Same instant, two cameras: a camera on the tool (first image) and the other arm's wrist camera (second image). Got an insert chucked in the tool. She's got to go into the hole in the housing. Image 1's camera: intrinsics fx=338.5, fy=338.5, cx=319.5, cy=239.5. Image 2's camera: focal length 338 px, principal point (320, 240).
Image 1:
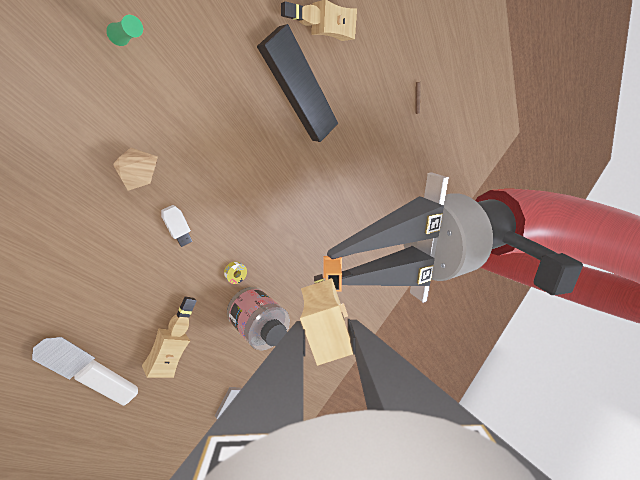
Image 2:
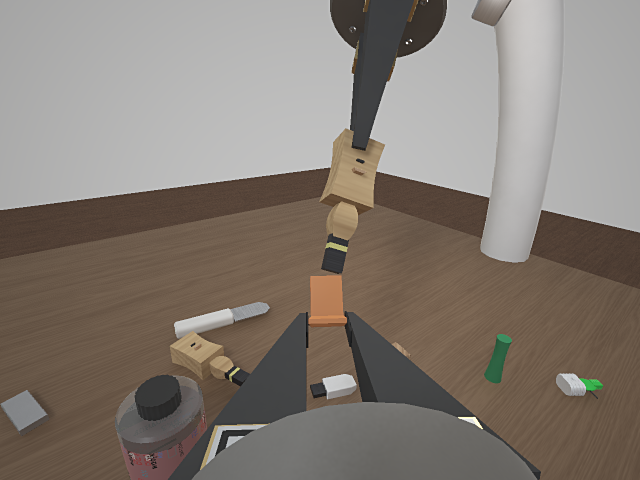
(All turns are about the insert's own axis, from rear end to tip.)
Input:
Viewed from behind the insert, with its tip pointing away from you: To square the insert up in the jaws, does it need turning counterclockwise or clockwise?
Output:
Clockwise
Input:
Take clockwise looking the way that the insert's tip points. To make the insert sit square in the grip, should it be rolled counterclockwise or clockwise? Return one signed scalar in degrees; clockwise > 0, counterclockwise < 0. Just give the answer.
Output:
17.5
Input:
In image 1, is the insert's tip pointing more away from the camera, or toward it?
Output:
Away
